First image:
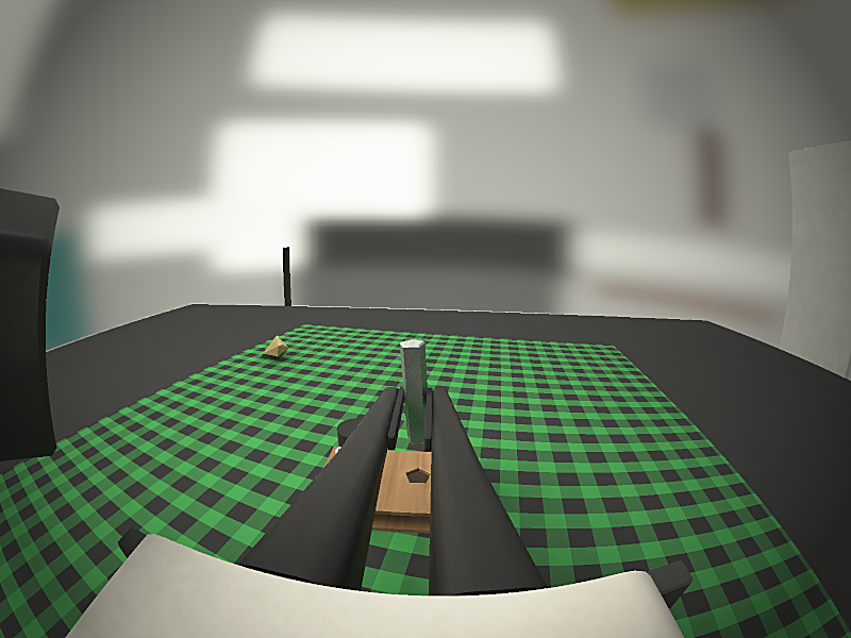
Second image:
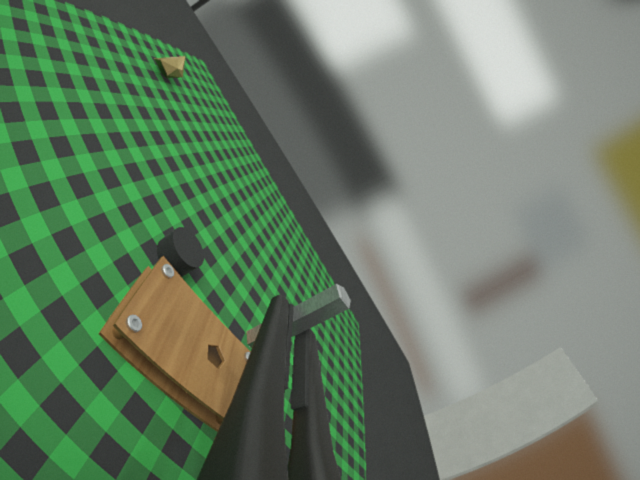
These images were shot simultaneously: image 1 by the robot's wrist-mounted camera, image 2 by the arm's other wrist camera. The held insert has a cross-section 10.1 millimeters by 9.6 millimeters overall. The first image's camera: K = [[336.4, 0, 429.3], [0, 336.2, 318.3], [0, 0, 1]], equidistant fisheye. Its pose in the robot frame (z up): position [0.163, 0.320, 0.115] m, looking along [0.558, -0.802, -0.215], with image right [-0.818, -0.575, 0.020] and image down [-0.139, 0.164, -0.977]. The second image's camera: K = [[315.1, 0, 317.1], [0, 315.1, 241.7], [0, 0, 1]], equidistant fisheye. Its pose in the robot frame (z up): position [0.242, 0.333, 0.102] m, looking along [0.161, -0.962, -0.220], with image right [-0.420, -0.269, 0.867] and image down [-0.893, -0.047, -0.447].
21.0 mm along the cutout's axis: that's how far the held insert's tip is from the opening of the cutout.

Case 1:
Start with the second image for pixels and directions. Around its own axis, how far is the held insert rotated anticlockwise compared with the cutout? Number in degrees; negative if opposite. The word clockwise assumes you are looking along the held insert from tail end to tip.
0
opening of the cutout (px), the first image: (418, 475)
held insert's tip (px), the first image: (418, 438)
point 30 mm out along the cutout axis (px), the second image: (270, 334)
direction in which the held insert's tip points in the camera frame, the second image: [-0.83, 0.50, 0.25]
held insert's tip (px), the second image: (252, 341)
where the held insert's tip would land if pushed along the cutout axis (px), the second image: (216, 356)
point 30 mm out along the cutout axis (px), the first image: (418, 421)
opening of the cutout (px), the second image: (216, 355)
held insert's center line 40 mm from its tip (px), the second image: (335, 299)

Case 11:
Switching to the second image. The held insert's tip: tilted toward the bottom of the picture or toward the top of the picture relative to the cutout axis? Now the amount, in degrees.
down, 3 degrees

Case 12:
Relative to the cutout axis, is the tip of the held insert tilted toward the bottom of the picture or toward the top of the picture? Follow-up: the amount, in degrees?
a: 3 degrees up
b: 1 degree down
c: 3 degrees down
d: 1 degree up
c
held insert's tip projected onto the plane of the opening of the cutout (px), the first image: (418, 475)

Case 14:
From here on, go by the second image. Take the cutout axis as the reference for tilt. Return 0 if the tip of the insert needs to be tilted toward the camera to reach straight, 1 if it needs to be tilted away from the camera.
0

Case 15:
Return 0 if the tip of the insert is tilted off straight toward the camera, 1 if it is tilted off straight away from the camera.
1
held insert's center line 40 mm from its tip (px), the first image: (412, 352)
